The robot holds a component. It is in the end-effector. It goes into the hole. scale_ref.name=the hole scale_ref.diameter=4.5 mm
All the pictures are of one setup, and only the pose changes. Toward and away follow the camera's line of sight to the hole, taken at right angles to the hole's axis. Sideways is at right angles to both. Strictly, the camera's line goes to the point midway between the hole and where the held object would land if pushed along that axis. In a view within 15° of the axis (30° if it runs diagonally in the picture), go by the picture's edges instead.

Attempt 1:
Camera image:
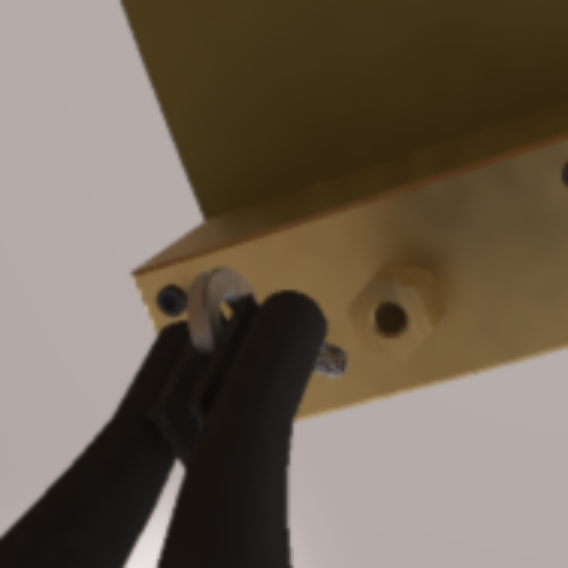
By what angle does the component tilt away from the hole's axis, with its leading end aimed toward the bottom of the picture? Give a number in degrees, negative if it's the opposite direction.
30
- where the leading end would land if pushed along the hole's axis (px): [364, 328]

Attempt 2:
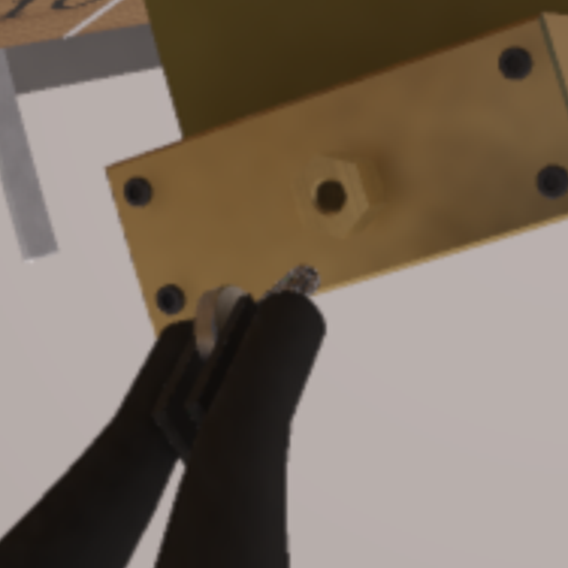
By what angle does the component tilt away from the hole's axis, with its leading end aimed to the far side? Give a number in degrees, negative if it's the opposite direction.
1
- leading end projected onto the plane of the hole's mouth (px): [359, 259]

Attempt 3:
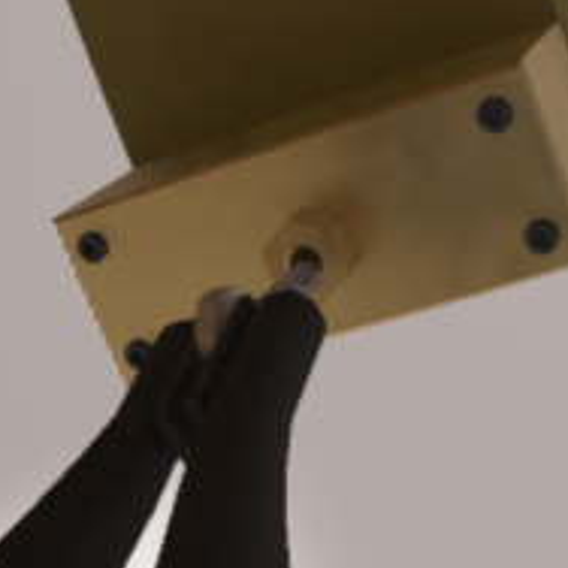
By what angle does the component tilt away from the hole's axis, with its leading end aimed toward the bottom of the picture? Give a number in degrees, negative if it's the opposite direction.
1
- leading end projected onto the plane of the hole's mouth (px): [320, 262]

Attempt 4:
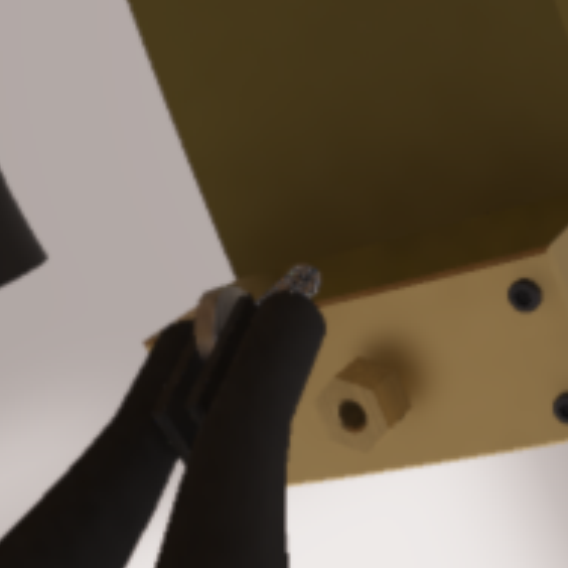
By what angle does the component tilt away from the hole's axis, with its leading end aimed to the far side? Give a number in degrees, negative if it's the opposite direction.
11
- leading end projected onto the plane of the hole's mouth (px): [349, 247]

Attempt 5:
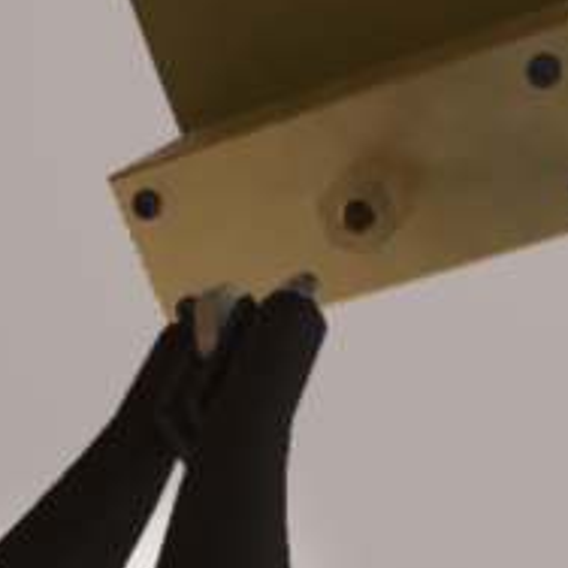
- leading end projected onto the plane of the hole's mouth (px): [340, 251]

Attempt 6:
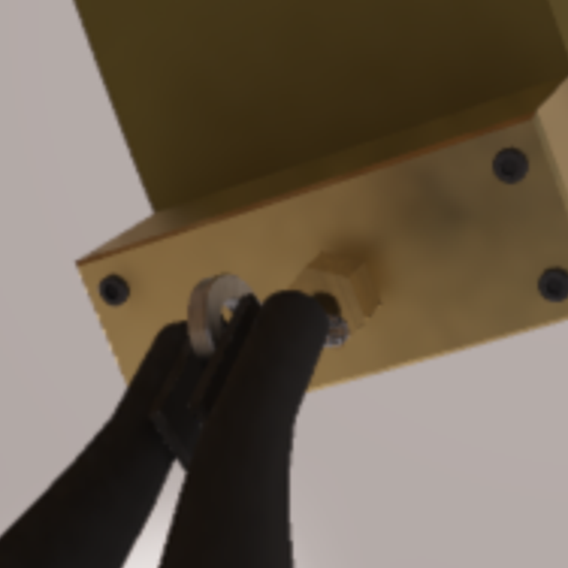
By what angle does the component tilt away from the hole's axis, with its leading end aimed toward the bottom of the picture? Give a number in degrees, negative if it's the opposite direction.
18
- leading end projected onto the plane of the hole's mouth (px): [359, 306]
